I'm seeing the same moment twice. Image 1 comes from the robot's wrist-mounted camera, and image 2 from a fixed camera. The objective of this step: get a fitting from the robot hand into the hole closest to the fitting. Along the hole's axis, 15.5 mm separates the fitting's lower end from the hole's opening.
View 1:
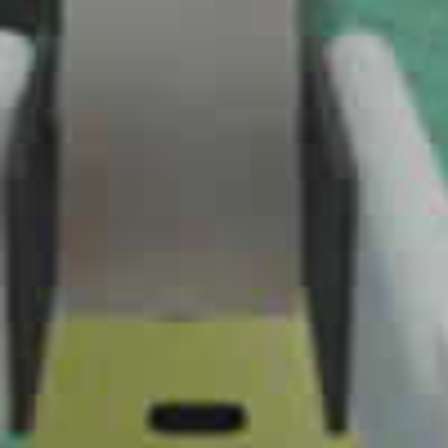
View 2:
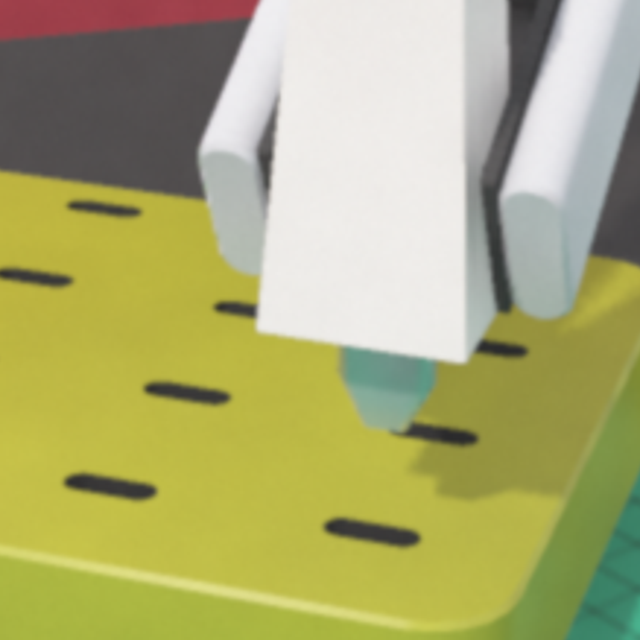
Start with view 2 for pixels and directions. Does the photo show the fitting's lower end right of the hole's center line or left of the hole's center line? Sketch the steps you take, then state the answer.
Tip at (384, 426), hole at (371, 532)
Gap along the axis ≈ 15.5 mm
Pushed straight in, it lands at (380, 548)
Its miss has a component of 9.5 px right
Scale that way ≈ 8.79 px/mm
Offset = 9.5 / 8.79 = 1.1 mm
=> Right

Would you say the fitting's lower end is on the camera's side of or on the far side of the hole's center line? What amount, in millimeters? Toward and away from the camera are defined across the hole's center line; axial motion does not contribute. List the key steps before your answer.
View 2: tip at (384, 426), hole at (371, 532)
View 1: tip at (179, 314), hole at (197, 418)
Let g be the gap along the axis, d the offset away from view 2's camera, and s the offset to the right in view 2
s ≈ 1.1 mm
In view 2 it looks 11.8 mm out along the axis: 0.87 g + 0.5 d = 11.8
In view 1 it looks 10.8 mm out along the axis: 0.53 g - 0.81 d - 0.25 s = 10.8
Solving: g = 15.6 mm, d = -3.5 mm
=> 3.5 mm to the camera's side

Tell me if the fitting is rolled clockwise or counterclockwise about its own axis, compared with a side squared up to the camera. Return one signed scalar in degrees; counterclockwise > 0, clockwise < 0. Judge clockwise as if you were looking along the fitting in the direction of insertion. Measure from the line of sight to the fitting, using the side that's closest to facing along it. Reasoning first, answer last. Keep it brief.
Across its tip, its midline runs from (363, 422) to (406, 429)
Square to the camera, that would run from (362, 425) to (407, 426)
So it's rolled about 16° clockwise
=> -16
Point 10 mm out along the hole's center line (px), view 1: (197, 368)
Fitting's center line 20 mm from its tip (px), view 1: (179, 192)
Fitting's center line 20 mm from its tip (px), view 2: (390, 261)
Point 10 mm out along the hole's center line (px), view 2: (374, 455)
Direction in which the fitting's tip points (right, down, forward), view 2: [-0.02, 0.91, 0.41]
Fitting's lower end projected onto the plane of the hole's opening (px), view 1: (179, 394)
